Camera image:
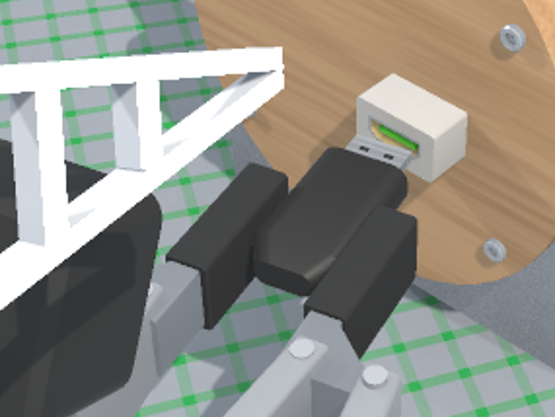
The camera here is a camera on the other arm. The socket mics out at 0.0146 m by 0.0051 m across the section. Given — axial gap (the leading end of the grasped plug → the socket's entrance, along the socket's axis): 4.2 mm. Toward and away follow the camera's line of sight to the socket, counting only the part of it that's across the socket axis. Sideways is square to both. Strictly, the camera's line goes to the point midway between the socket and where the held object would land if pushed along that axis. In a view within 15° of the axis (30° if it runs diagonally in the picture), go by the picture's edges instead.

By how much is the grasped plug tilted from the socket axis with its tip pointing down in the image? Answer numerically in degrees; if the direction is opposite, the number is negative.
-11

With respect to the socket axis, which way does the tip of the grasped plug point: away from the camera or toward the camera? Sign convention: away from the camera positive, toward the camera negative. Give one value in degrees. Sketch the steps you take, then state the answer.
If it were straight, the grasped plug would be seen about 55° from end-on
It's seen about 47° from end-on
Its rear end leans 55 - 47 = 8° toward the camera, so its tip points away from the camera
Answer: 8

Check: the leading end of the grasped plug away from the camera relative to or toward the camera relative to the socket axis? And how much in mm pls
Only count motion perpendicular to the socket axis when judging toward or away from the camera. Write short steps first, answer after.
Tip at [384, 149], socket at [394, 139]
Gap along the axis ≈ 4.2 mm
Pushed straight in, it lands at [396, 140]
Its miss has a component of 1.2 px toward the camera
Scale that way ≈ 2.53 px/mm
Offset = 1.2 / 2.53 = 0.5 mm
Answer: Toward, 0.5 mm

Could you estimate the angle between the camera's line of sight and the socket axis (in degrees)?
54°

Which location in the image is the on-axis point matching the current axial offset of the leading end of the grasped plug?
[382, 148]

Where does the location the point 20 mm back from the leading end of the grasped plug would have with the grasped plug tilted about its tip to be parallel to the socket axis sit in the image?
[324, 193]
